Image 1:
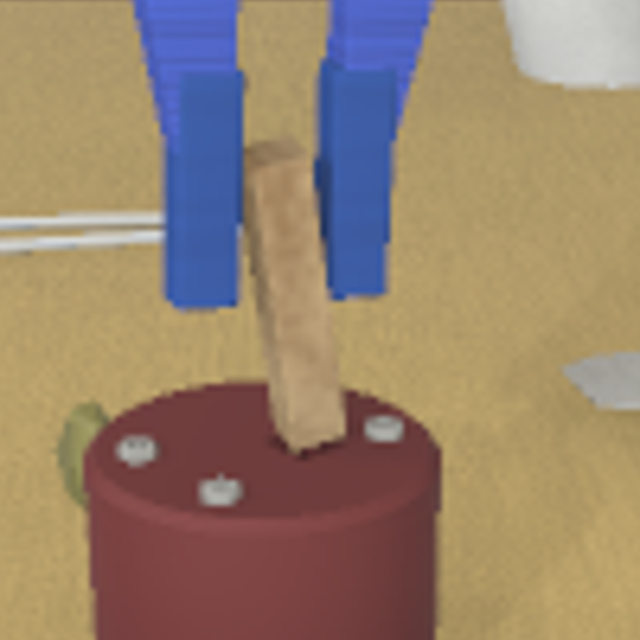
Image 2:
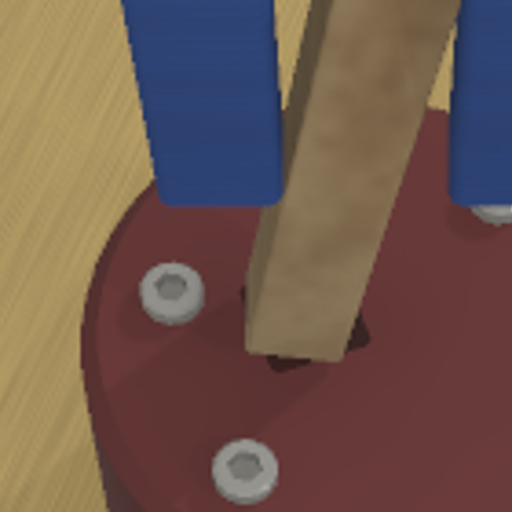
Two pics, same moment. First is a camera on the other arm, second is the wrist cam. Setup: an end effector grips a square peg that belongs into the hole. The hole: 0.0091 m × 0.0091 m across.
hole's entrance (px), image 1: (306, 442)
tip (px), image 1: (310, 430)
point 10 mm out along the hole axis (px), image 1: (306, 376)
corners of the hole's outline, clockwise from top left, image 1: (261, 441), (309, 423), (352, 442), (304, 461)
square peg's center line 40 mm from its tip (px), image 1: (272, 165)
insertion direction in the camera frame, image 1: [-0.01, 0.88, 0.47]
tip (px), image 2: (294, 316)
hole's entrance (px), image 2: (304, 315)
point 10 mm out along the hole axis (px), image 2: (307, 247)
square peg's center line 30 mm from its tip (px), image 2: (366, 60)
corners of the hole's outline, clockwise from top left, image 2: (236, 287), (335, 257), (373, 343), (273, 375)
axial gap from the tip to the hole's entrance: 1.2 mm
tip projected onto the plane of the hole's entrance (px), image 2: (293, 324)
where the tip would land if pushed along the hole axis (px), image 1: (310, 438)
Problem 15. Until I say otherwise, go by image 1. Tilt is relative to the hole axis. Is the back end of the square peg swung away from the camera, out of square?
No
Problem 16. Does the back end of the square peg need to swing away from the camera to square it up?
Yes
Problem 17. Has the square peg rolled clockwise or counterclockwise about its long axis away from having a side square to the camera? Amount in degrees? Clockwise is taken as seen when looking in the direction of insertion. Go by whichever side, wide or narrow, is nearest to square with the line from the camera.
Unclear from this view: somewhere between 10° counterclockwise and 61° counterclockwise. I'd look again from closer, or from another side.
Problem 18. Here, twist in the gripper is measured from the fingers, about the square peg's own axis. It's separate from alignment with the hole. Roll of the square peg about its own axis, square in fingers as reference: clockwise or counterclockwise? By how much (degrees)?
counterclockwise, 1°
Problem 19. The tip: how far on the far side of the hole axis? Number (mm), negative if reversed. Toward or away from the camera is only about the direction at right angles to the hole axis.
1.2
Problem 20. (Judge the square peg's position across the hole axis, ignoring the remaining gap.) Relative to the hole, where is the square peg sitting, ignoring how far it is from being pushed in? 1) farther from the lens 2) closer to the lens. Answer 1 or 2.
1
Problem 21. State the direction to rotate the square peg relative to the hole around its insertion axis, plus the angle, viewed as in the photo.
counterclockwise, 21°
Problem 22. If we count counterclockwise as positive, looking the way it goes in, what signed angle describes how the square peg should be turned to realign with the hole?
21°
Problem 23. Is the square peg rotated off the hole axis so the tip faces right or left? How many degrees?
right, 7°
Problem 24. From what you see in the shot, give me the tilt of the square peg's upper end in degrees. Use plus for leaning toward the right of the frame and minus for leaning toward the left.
-7°
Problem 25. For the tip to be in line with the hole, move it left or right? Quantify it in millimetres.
left, 0.6 mm
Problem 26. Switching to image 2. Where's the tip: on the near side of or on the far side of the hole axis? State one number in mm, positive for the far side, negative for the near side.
-0.9
